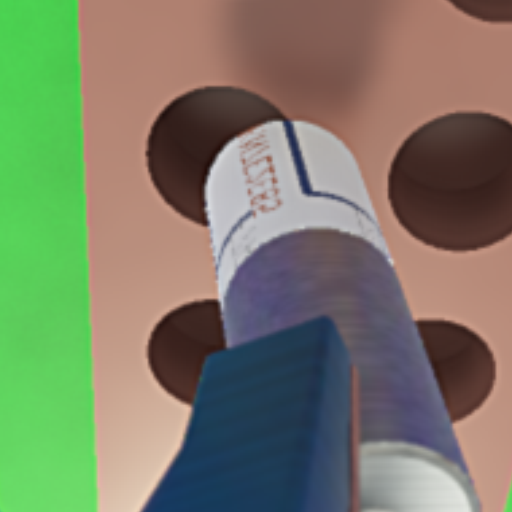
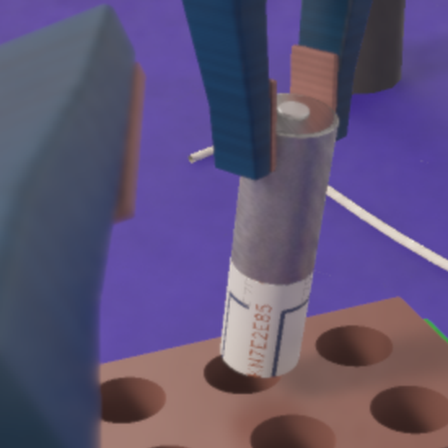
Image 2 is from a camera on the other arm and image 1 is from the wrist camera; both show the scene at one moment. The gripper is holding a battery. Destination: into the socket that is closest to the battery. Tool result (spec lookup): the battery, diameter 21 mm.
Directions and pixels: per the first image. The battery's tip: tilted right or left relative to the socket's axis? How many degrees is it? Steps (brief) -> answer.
Tip at [284, 195]
50 mm back along its center line: [339, 411]
If it were straight, that would be at [269, 436]
The difference has a component of 65.5 px right
At about 9.58 px/mm, that's 65.5 / 9.58 = 6.8 mm
Its back end leans asin(6.8 / 50) = 8° that way, so its tip points left
=> 8° left
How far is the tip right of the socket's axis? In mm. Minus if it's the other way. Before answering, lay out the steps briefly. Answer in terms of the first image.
Tip at [284, 195], socket at [224, 161]
Gap along the axis ≈ 10.7 mm
Pushed straight in, it lands at [286, 157]
Its miss has a component of 61.3 px right
Scale that way ≈ 7.21 px/mm
Offset = 61.3 / 7.21 = 8.5 mm
=> 8.5
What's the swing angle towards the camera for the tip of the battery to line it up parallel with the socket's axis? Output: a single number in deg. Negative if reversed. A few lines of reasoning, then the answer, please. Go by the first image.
Tip at [284, 195]
50 mm back along its center line: [339, 411]
If it were straight, that would be at [269, 436]
The difference has a component of 28.3 px closer to the camera
At about 7.47 px/mm, that's 28.3 / 7.47 = 3.8 mm
Its back end leans asin(3.8 / 50) = 4° that way, so its tip points farther from the camera
=> 4
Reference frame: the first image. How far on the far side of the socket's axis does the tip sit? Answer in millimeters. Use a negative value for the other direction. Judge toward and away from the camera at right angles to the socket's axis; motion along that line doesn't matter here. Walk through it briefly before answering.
The first image: tip at [284, 195], socket at [224, 161]
The second image: tip at [259, 353], socket at [242, 371]
Let g be the gap along the axis, d the offset away from the first image's camera, and s the offset to the right in the first image
s ≈ 8.5 mm
In the first image it looks 3.1 mm out along the axis: 0.47 g + 0.88 d - 0.04 s = 3.1
In the second image it looks 4.9 mm out along the axis: 0.84 g - 0.18 d - 0.52 s = 4.9
Solving: g = 10.7 mm, d = -1.8 mm
=> -1.8
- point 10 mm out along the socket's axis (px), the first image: [220, 197]
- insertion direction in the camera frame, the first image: [-0.01, -0.70, 0.71]
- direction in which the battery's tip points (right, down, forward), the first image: [-0.15, -0.65, 0.74]
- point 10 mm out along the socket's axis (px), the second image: [242, 340]
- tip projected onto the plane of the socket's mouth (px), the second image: [260, 386]
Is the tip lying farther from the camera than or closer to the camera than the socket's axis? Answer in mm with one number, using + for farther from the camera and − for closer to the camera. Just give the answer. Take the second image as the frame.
-7.4
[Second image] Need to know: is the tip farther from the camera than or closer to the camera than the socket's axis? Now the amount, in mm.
7.4 mm closer
